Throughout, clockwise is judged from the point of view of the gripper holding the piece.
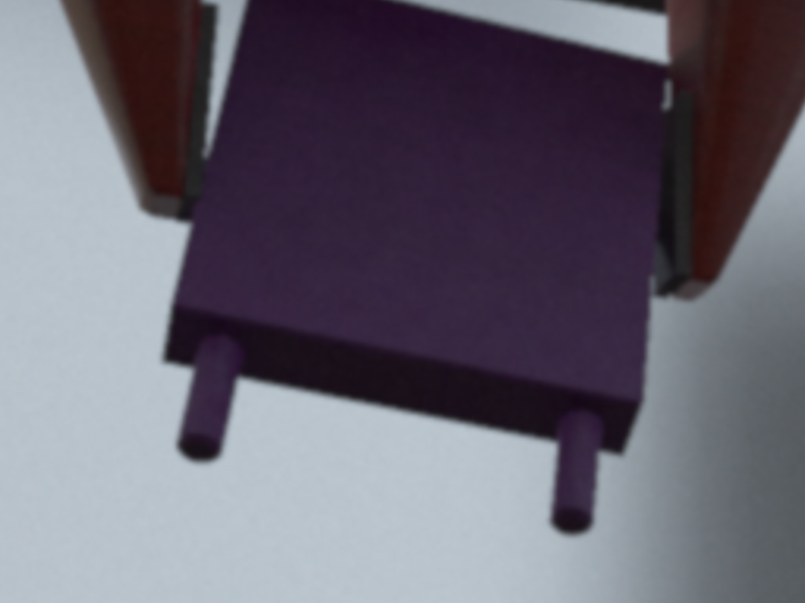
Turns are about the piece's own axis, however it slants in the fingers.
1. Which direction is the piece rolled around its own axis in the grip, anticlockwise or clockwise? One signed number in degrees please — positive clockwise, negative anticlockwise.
+4

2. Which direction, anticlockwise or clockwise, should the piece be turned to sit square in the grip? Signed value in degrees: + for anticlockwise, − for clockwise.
+4

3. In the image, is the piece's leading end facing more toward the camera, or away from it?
Toward
